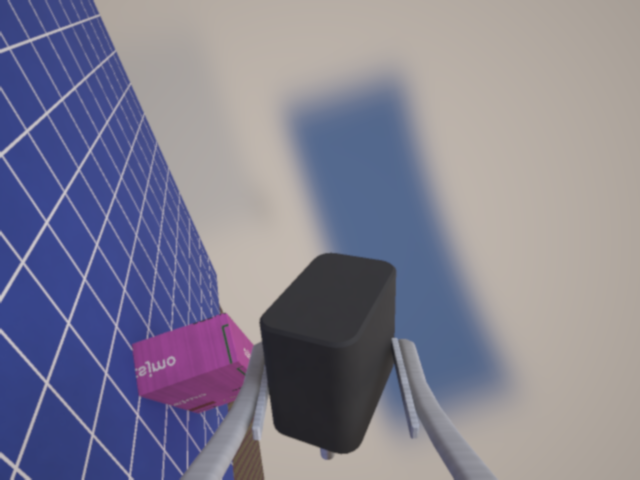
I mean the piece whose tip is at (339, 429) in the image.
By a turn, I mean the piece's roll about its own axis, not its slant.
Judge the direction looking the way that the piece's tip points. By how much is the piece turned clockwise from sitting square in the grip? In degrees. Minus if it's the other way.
23

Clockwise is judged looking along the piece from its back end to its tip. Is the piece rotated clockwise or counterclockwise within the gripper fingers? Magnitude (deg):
23 deg clockwise

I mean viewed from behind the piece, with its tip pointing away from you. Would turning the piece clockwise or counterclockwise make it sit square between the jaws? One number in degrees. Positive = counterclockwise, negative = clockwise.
23
